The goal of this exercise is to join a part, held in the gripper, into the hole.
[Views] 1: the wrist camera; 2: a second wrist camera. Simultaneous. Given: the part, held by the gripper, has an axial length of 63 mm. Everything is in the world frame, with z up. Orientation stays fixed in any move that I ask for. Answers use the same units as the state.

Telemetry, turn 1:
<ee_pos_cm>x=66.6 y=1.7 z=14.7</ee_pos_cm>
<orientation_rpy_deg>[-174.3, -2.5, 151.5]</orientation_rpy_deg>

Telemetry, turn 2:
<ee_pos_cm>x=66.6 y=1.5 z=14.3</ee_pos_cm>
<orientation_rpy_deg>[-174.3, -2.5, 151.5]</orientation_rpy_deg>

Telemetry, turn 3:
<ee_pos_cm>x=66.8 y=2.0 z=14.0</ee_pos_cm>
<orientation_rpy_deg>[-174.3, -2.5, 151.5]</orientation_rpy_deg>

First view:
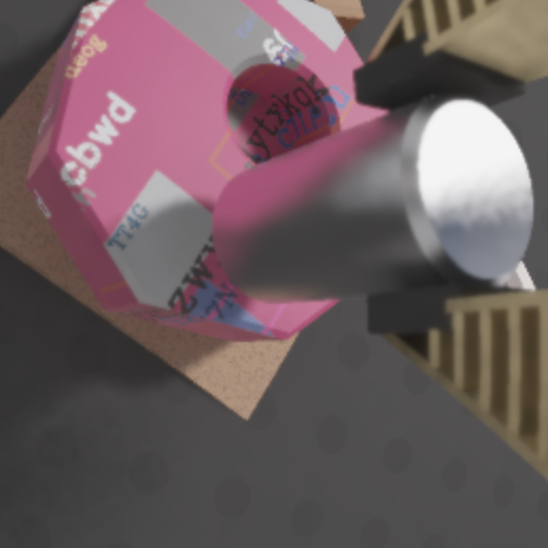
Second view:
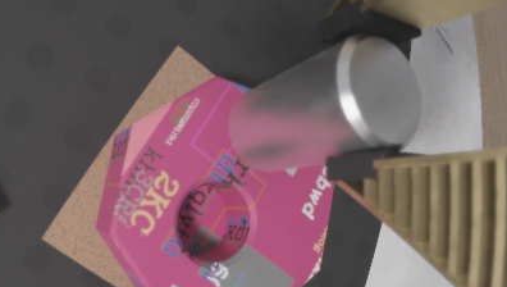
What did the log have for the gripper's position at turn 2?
x=66.6 y=1.5 z=14.3

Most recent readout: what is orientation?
[-174.3, -2.5, 151.5]

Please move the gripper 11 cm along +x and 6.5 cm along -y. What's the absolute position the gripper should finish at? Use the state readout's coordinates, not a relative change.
x=77.8 y=-4.5 z=14.0
